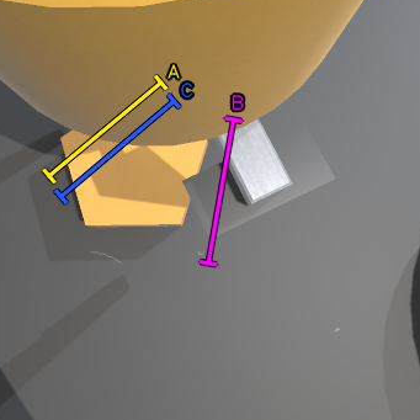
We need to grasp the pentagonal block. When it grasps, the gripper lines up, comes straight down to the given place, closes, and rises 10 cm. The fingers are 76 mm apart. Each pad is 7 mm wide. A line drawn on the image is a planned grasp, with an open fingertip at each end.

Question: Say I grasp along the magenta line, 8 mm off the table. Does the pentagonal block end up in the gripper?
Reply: No.
